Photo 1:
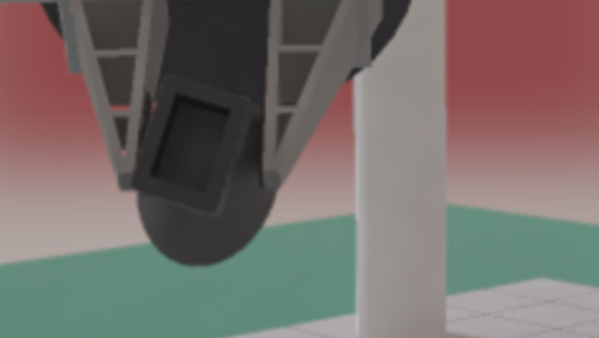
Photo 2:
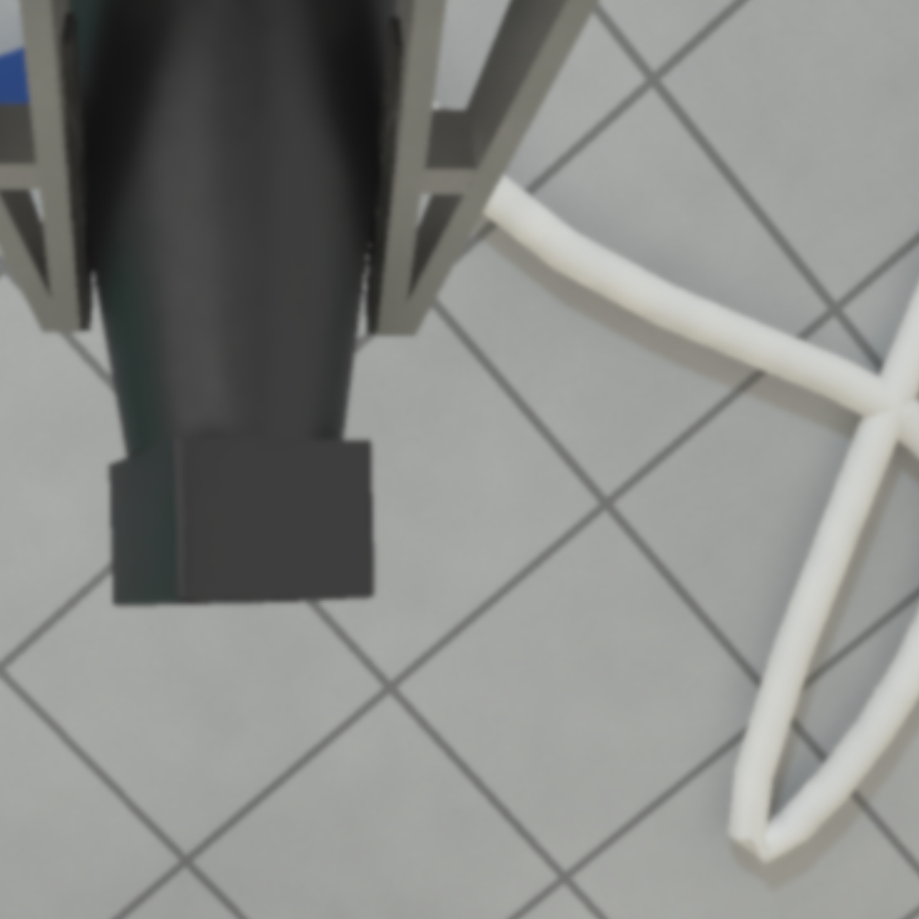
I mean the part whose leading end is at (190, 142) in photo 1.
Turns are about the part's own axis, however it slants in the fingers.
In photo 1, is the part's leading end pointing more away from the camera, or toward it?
toward
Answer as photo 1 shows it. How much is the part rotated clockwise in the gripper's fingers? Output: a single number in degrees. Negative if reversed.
18
